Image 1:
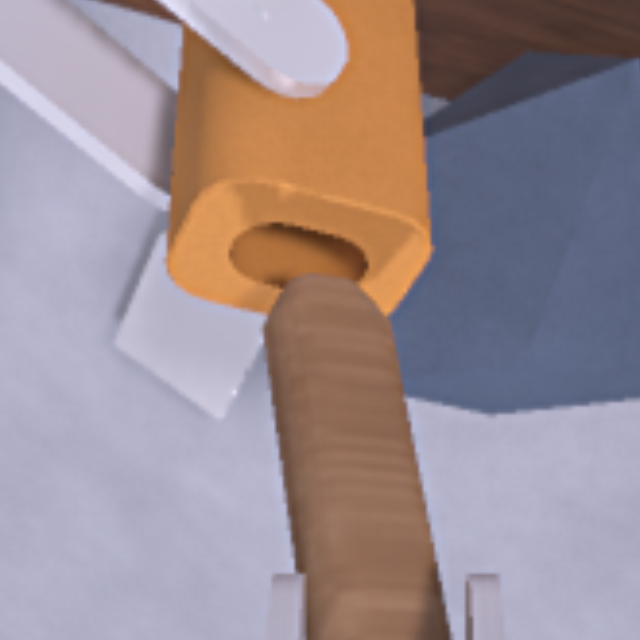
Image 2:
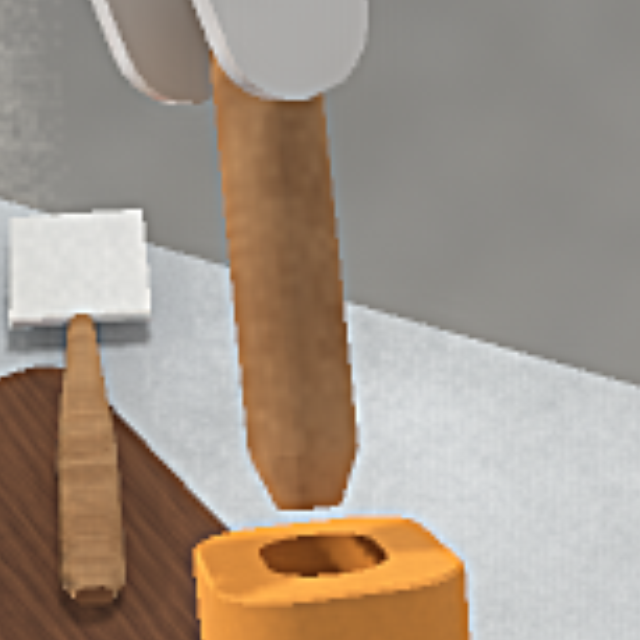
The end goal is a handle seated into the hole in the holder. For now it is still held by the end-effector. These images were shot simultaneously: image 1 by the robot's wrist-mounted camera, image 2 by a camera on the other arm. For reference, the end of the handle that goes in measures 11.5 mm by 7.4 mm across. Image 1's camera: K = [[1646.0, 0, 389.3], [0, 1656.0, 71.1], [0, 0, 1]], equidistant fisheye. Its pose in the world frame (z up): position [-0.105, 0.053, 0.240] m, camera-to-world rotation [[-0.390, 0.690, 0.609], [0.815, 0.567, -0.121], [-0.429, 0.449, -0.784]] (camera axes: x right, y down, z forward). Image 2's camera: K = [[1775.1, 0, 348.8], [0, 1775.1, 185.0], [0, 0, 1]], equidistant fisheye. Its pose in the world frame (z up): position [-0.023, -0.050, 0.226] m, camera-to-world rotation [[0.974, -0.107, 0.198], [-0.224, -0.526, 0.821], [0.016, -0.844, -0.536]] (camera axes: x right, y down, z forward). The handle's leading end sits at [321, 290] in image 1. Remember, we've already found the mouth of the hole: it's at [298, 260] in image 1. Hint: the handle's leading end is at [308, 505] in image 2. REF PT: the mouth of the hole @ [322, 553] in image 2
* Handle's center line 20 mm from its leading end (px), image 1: [354, 491]
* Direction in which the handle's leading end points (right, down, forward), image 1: [-0.16, -0.72, 0.67]
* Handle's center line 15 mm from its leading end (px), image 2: [287, 297]
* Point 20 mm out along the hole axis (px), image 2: [299, 273]
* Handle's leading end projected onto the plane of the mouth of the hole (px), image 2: [312, 548]
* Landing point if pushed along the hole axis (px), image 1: [320, 262]

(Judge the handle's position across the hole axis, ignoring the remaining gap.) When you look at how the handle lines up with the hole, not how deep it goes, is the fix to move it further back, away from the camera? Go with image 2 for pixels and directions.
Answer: No

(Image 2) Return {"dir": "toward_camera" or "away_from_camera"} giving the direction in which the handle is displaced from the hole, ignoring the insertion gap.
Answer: {"dir": "away_from_camera"}

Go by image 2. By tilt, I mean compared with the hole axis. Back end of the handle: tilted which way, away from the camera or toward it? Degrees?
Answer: Away from the camera, 7°

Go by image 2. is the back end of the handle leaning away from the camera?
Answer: yes

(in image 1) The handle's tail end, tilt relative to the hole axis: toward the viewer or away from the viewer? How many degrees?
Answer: 3° away

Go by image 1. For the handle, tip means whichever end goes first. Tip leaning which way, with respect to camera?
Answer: Toward the camera.
